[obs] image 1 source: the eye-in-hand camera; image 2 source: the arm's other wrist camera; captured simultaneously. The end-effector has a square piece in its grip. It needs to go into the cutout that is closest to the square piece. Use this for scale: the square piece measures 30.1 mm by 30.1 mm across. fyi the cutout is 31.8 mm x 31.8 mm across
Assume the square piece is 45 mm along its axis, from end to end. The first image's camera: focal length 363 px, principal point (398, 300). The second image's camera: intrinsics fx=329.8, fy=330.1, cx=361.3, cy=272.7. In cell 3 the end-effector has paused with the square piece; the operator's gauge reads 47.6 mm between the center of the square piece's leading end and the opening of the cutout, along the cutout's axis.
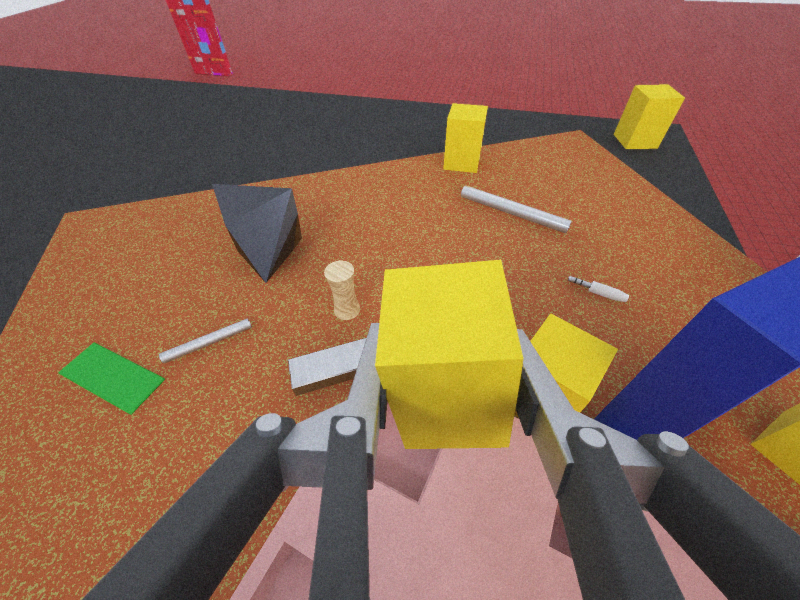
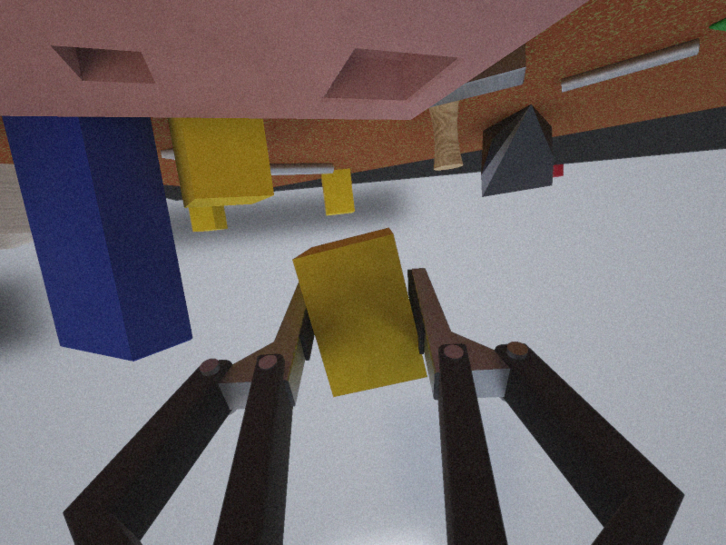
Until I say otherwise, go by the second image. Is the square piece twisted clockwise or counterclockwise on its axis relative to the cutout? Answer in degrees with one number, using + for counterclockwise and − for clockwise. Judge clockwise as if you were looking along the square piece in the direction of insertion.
25
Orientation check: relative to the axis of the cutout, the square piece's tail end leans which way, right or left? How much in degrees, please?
right, 8 degrees
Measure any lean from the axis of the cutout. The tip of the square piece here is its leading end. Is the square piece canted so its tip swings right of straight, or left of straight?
Left
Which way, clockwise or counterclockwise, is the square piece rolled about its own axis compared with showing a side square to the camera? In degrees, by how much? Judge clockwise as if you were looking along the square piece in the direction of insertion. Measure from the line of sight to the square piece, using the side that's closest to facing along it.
counterclockwise, 6 degrees
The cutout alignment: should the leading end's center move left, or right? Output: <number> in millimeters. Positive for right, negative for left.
18.1
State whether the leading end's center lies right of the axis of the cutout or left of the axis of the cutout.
left
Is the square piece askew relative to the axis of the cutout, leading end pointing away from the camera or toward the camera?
toward
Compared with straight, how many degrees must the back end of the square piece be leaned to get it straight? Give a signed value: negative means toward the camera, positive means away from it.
-3°
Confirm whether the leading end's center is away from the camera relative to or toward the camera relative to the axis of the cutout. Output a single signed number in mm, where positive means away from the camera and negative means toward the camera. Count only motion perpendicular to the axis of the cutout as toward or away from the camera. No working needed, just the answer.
-1.2
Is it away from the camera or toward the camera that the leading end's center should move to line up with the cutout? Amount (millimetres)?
away, 1.2 mm
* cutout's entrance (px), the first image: (399, 445)
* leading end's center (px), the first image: (453, 401)
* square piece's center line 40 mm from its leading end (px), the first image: (445, 321)
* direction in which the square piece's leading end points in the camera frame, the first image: [0.15, 0.68, 0.72]
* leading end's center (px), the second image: (346, 241)
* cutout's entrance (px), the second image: (386, 82)
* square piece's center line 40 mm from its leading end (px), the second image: (375, 351)
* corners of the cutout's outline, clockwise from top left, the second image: (357, 50), (461, 59), (405, 103), (323, 100)
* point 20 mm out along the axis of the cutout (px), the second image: (392, 148)
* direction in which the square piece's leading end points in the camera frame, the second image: [-0.25, -0.95, -0.18]
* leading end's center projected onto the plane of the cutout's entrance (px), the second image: (328, 88)
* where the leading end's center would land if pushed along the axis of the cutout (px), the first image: (442, 450)
